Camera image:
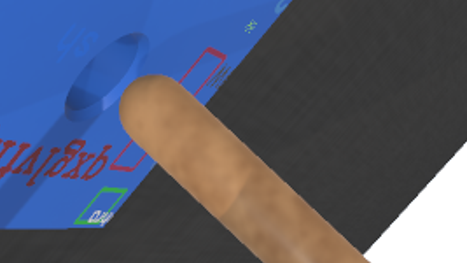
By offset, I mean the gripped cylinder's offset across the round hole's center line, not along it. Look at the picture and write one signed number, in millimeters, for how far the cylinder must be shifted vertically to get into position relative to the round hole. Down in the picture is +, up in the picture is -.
+0.9 mm
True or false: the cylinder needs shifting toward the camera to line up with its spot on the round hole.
True
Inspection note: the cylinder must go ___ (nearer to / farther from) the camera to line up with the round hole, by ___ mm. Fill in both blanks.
Nearer to, 0.8 mm
